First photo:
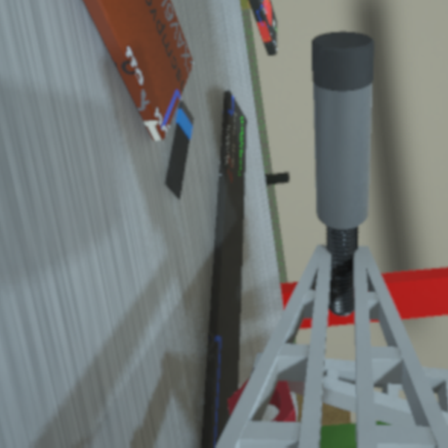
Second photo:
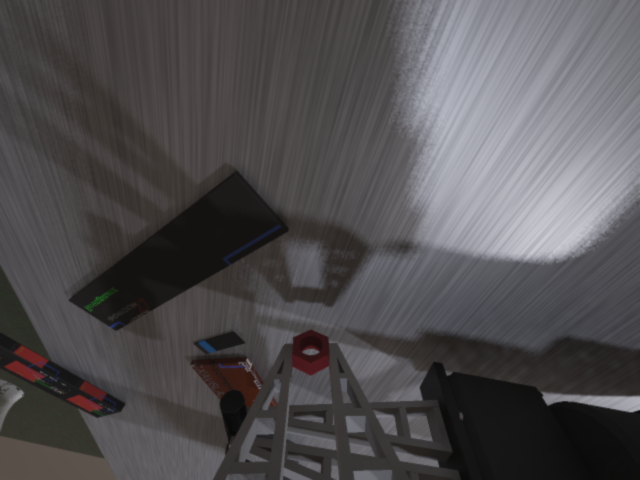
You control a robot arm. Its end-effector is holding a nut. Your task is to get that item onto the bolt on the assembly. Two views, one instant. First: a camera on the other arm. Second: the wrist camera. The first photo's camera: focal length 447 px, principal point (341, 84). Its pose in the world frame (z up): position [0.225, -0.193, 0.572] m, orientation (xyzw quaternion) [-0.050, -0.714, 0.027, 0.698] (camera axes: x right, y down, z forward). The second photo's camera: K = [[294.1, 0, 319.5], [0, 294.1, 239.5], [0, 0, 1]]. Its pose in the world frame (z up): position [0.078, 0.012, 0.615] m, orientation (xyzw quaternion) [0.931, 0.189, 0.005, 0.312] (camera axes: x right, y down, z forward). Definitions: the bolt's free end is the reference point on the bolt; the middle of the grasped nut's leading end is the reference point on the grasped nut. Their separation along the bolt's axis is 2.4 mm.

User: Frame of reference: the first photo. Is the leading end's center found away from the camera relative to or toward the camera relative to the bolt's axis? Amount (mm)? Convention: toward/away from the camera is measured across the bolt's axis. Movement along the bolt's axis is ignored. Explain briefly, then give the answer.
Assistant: The first photo: leading end at (261, 403), bolt at (342, 304)
The second photo: leading end at (310, 358), bolt at (231, 400)
Let g be the gap along the axis, d the offset away from the first photo's camera, and s the offset to the right in the first photo
s ≈ -24.6 mm
In the first photo it looks 23.8 mm out along the axis: 0.66 g - 0.75 d - 0.09 s = 23.8
In the second photo it looks 4.3 mm out along the axis: 0.56 g + 0.5 d - 0.66 s = 4.3
Solving: g = 2.5 mm, d = -26.6 mm
Answer: 26.6 mm toward

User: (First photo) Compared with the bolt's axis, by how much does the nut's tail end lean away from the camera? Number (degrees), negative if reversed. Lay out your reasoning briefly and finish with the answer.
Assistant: Leading end at (261, 403)
10 mm back along its center line: (263, 427)
If it were straight, that would be at (263, 427)
The difference has a component of 0.2 px toward the camera
At about 3.97 px/mm, that's 0.2 / 3.97 = 0.1 mm
Its tail end leans asin(0.1 / 10) = 1° that way, so its leading end points away from the camera
Answer: -1

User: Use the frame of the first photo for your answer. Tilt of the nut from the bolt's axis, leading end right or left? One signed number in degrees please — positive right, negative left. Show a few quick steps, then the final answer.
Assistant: Leading end at (261, 403)
10 mm back along its center line: (263, 427)
If it were straight, that would be at (263, 427)
The difference has a component of 0.2 px left
At about 3.73 px/mm, that's 0.2 / 3.73 = 0.1 mm
Its tail end leans asin(0.1 / 10) = 1° that way, so its leading end points right
Answer: 1
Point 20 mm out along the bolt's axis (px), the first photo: (342, 347)
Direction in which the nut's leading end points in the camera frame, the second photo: [-0.02, 0.87, 0.49]
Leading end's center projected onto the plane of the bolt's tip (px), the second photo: (310, 361)
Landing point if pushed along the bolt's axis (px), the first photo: (260, 398)
